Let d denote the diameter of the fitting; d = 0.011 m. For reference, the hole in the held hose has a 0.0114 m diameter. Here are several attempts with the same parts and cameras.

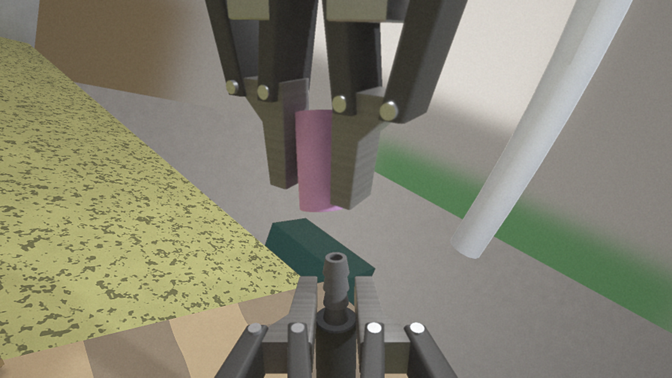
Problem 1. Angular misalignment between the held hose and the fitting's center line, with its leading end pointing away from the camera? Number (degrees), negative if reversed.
-12

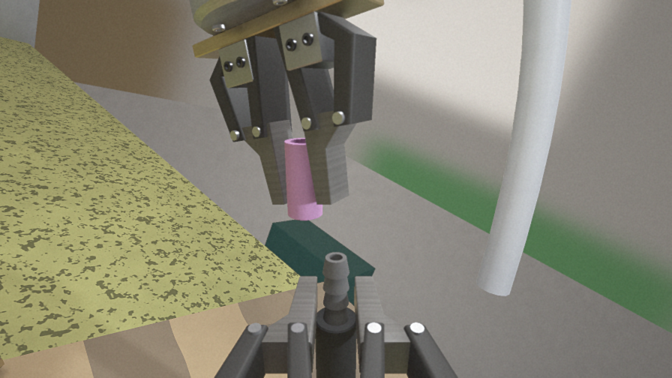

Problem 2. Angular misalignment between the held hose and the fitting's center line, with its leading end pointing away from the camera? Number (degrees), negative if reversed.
0

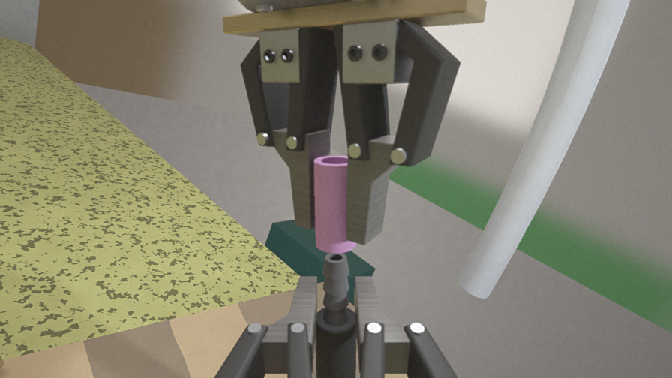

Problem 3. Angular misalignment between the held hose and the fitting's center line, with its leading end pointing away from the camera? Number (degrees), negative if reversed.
0

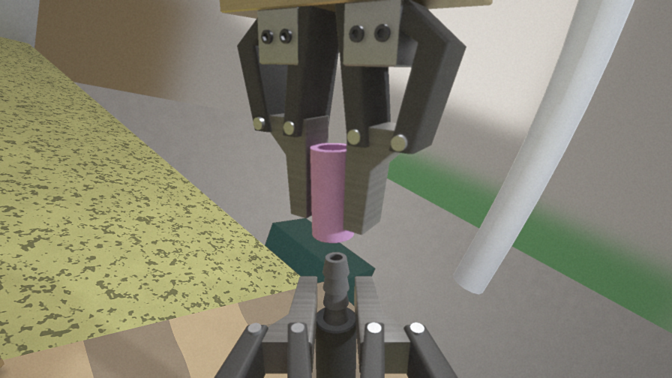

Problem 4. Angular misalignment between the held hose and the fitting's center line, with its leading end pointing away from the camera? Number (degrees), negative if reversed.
0

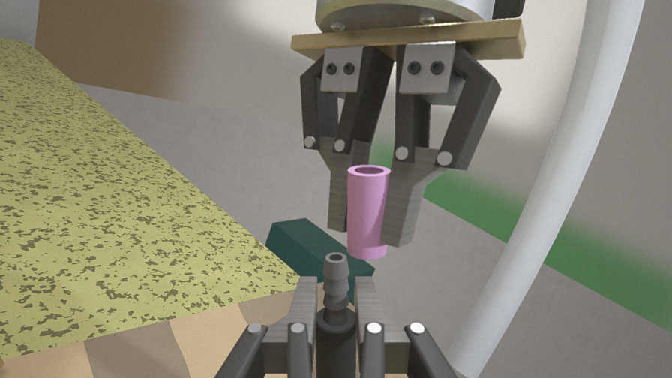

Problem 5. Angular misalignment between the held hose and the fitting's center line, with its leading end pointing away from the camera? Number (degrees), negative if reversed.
0

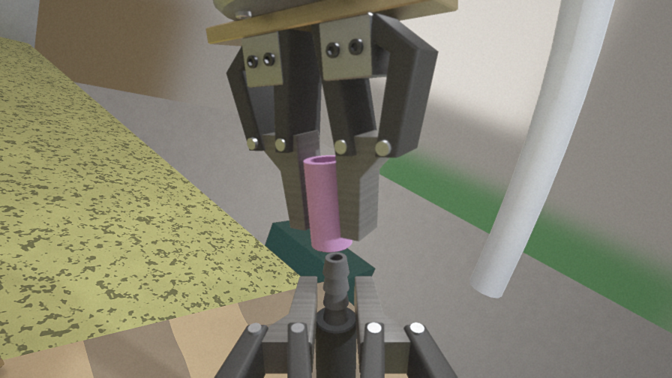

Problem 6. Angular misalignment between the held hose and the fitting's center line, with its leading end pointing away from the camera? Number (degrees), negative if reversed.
-2

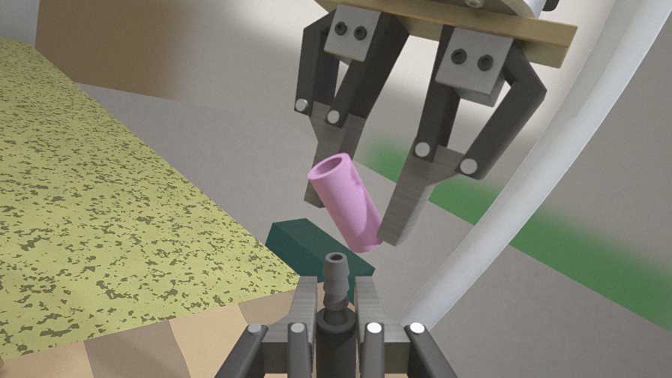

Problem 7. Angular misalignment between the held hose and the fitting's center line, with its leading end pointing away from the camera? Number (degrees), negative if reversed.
9

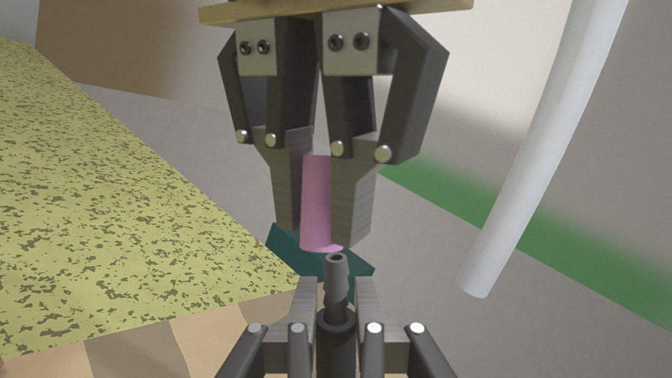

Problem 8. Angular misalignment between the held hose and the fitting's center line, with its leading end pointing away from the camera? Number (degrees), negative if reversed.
-14
